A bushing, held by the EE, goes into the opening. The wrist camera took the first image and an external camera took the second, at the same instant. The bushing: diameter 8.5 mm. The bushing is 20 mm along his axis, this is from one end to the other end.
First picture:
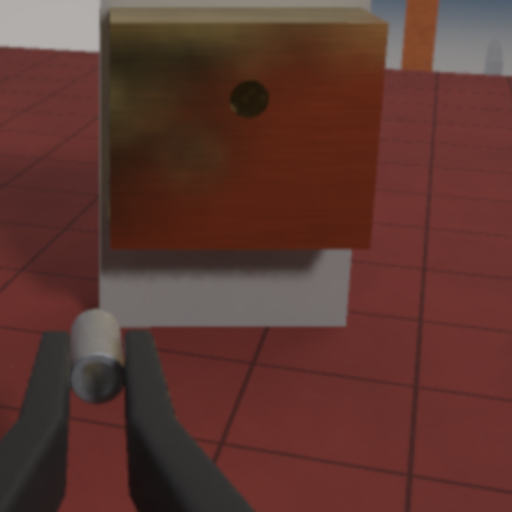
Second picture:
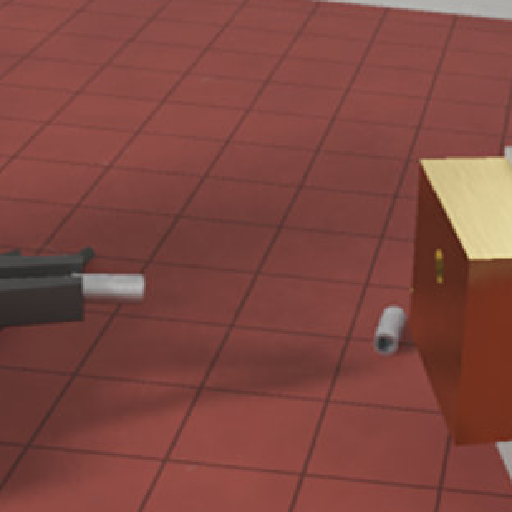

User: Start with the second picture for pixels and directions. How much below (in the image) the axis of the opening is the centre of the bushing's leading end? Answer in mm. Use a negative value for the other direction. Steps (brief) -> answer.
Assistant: Tip at (142, 290), opening at (439, 265)
Gap along the axis ≈ 80.3 mm
Pushed straight in, it lands at (409, 278)
Its miss has a component of 11.0 px toward the bottom of the picture
Scale that way ≈ 3.39 px/mm
Offset = 11.0 / 3.39 = 3.2 mm
Answer: 3.2

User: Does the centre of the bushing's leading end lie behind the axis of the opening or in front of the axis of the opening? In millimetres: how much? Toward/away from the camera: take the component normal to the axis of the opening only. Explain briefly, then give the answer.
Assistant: The second picture: tip at (142, 290), opening at (439, 265)
The first picture: tip at (95, 332), opening at (249, 99)
Let g be the gap along the axis, d the offset away from the second picture's camera, and s the offset downward in the second picture
s ≈ 3.2 mm
In the second picture it looks 87.8 mm out along the axis: 0.98 g + 0.22 d = 87.8
In the first picture it looks -43.5 mm across the axis (right is positive): -0.99 d - 0.1 s = -43.5
Solving: g = 79.8 mm, d = 43.6 mm
Answer: behind, 43.6 mm

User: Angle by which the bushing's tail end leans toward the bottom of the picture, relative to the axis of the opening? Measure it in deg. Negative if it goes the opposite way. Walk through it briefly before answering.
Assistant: Tip at (142, 290)
10 mm back along its center line: (107, 289)
If it were straight, that would be at (107, 291)
The difference has a component of 2.3 px toward the top of the picture
At about 3.43 px/mm, that's 2.3 / 3.43 = 0.7 mm
Its tail end leans asin(0.7 / 10) = 4° that way, so its tip points toward the bottom of the picture
Answer: -4
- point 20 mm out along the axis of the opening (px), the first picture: (262, 119)
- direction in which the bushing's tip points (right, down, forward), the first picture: [-0.02, -0.21, 0.98]
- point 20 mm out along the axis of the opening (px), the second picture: (369, 268)
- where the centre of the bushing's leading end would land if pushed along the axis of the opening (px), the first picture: (95, 190)

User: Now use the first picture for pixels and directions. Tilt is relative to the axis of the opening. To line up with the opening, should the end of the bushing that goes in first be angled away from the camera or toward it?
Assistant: toward

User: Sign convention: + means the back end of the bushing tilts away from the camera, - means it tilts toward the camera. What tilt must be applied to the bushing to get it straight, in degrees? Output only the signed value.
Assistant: +5
